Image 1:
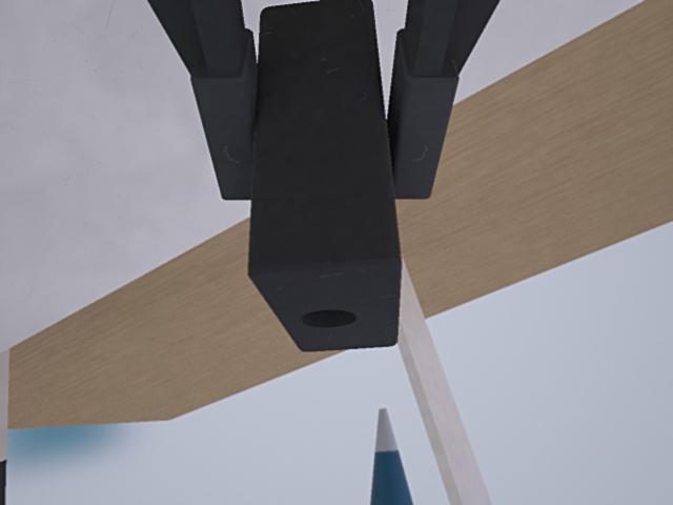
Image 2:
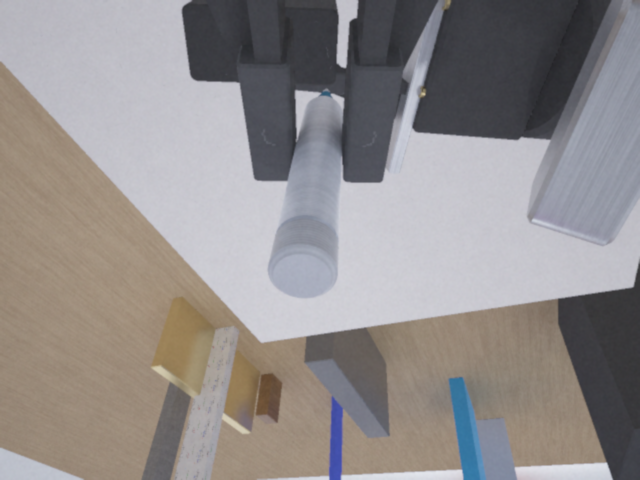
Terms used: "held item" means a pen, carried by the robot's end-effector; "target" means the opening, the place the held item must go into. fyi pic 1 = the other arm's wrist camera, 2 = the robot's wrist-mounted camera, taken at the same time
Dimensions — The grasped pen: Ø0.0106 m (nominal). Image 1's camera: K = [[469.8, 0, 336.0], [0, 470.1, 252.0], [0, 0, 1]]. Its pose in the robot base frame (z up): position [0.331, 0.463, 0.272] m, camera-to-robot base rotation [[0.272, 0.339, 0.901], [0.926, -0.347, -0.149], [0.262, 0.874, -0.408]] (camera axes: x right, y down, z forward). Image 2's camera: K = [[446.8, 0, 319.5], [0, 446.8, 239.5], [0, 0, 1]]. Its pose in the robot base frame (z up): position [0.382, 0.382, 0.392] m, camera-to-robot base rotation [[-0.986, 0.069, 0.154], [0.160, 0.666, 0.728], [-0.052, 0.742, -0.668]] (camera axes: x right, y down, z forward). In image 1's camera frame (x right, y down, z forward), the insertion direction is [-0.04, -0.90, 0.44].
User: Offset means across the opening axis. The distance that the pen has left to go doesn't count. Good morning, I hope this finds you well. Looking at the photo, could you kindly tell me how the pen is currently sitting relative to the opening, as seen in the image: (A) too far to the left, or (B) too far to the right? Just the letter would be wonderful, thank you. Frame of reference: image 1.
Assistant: B
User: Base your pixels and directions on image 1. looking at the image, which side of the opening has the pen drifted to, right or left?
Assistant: right
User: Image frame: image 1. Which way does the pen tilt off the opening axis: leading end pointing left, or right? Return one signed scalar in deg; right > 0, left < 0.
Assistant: -1
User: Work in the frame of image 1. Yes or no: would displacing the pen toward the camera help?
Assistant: No
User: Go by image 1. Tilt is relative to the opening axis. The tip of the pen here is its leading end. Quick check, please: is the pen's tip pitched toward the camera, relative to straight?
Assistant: Yes
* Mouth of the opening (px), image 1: (328, 319)
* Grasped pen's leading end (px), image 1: (382, 408)
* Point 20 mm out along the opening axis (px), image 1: (332, 425)
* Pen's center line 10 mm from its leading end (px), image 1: (390, 489)
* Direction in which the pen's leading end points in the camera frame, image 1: [-0.06, -0.92, 0.40]
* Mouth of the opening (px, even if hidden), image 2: (261, 40)
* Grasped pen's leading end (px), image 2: (326, 90)
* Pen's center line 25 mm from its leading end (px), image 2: (322, 120)
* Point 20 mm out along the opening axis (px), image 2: (254, 55)
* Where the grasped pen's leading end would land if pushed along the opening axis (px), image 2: (326, 72)
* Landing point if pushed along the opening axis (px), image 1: (372, 272)
